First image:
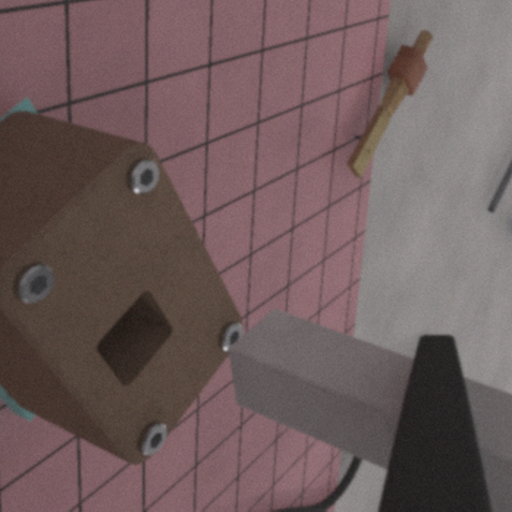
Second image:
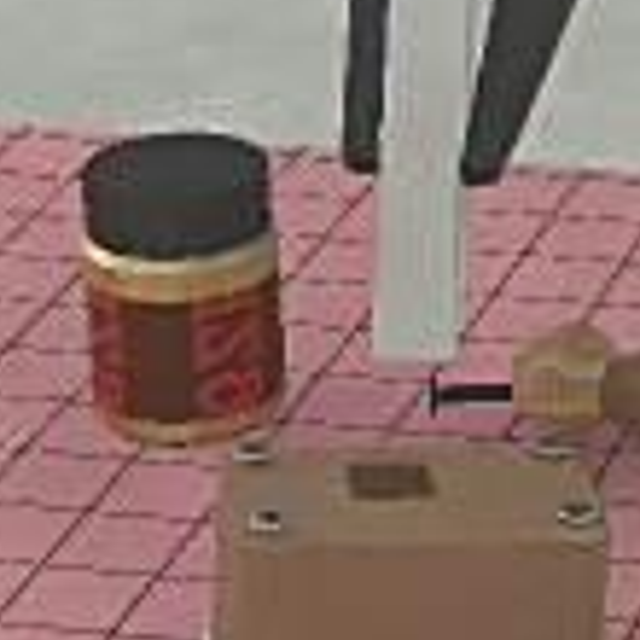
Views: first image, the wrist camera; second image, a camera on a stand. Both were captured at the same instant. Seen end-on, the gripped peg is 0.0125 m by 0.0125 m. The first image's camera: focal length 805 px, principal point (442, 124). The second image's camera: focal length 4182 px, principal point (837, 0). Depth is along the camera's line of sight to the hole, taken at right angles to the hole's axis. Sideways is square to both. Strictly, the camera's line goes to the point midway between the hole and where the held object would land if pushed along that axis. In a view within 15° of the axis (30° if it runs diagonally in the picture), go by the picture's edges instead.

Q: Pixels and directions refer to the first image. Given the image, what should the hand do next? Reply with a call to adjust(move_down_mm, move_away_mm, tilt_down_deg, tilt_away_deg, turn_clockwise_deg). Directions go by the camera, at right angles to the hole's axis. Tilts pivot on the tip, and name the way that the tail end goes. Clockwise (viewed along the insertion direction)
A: adjust(4.9, 0.3, 0, 0, -18)
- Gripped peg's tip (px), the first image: (253, 354)
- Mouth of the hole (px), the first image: (136, 338)
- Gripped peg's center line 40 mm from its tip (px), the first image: (459, 436)
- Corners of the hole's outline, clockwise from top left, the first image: (147, 287), (174, 330), (125, 389), (94, 347)
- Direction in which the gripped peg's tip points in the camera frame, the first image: [-0.88, -0.19, 0.43]
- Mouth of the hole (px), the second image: (391, 480)
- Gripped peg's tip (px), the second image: (416, 346)
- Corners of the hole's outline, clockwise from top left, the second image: (343, 463), (428, 461), (440, 497), (353, 500)
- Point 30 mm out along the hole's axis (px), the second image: (400, 307)
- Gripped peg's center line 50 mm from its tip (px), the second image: (432, 46)
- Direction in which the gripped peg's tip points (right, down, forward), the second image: [-0.08, 0.95, 0.31]
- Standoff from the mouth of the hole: 25 mm
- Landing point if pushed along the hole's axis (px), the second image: (408, 492)
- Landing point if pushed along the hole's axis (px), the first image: (148, 312)
